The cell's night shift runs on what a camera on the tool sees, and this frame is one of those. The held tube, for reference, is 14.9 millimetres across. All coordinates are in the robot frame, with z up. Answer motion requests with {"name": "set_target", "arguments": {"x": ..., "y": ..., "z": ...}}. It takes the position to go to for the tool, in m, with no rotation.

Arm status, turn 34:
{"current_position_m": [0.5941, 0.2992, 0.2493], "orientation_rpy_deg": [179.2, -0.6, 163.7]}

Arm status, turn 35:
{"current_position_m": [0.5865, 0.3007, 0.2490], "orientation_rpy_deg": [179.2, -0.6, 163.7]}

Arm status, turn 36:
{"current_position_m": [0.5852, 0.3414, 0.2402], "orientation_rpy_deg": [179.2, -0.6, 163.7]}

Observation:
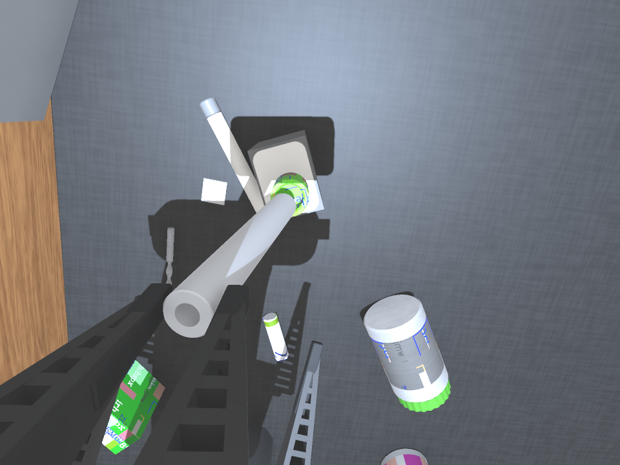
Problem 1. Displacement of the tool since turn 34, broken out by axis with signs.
[-0.0089, 0.0422, -0.0091]
